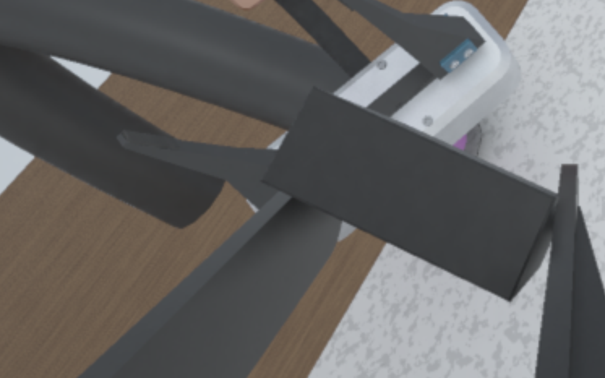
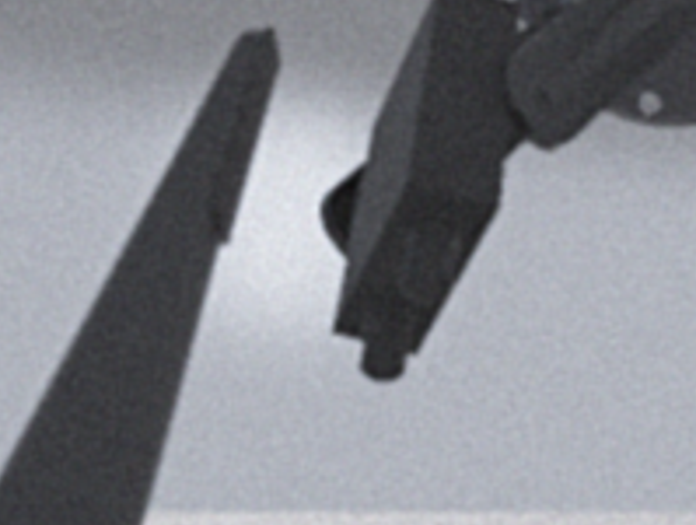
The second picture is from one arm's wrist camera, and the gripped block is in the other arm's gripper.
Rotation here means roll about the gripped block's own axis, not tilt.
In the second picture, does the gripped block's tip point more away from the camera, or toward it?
toward
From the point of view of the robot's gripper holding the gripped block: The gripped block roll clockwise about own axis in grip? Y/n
yes
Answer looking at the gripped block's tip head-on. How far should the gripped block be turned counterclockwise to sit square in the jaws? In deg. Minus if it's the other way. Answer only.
-24
